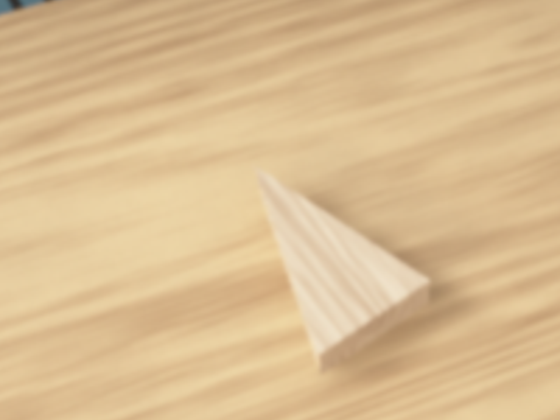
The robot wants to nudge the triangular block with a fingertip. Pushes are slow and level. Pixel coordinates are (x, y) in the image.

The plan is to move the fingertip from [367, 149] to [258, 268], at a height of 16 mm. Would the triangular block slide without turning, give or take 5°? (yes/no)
no
